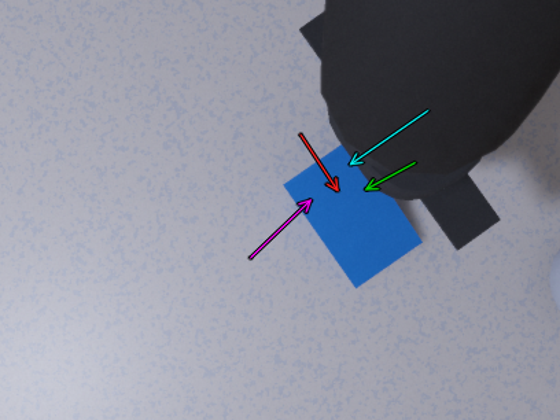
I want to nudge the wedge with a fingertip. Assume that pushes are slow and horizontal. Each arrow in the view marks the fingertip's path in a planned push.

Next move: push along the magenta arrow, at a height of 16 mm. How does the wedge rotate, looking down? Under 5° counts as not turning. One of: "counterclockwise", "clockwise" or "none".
clockwise
